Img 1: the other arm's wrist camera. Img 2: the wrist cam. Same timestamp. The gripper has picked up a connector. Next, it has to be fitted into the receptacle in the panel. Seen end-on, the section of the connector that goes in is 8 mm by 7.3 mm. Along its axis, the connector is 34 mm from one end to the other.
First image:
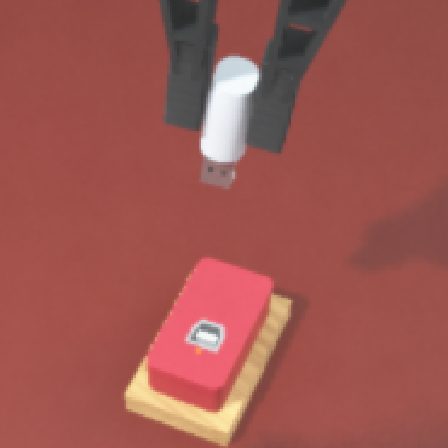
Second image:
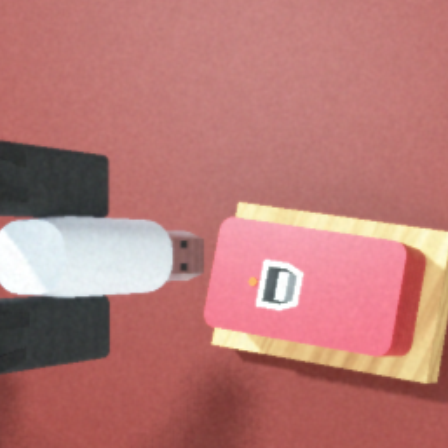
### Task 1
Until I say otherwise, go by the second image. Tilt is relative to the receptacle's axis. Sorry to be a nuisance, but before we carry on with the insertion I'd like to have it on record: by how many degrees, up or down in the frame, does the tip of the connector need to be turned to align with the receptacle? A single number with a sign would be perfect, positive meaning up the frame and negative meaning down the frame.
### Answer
-7°
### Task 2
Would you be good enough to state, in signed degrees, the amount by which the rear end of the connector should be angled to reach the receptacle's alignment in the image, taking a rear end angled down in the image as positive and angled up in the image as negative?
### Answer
-7°
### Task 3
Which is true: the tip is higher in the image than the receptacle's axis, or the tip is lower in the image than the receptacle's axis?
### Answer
Higher
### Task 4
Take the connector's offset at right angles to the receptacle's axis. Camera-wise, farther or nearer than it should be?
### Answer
Nearer
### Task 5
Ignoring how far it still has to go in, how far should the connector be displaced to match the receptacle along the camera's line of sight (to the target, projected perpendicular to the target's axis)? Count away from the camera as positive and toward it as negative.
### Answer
+10.7 mm
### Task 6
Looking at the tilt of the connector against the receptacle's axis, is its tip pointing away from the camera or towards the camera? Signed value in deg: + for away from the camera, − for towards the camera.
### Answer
-2
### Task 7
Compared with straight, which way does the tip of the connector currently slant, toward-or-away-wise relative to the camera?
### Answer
Toward the camera
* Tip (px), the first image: (218, 175)
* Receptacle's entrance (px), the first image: (207, 334)
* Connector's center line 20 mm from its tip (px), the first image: (228, 120)
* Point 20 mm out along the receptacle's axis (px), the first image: (207, 295)
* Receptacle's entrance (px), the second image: (280, 285)
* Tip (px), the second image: (185, 255)
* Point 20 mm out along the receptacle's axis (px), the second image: (235, 278)
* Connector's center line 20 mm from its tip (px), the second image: (102, 256)
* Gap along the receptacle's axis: 56.7 mm
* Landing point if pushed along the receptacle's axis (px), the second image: (325, 283)
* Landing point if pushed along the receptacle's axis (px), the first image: (214, 306)
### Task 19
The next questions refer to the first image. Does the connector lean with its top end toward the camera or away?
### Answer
toward
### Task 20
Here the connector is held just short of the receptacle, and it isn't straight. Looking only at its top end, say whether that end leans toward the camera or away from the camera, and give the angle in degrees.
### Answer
Toward the camera, 4°
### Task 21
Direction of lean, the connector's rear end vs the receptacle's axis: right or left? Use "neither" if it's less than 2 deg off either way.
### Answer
Right
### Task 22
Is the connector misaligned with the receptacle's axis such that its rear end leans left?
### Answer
No
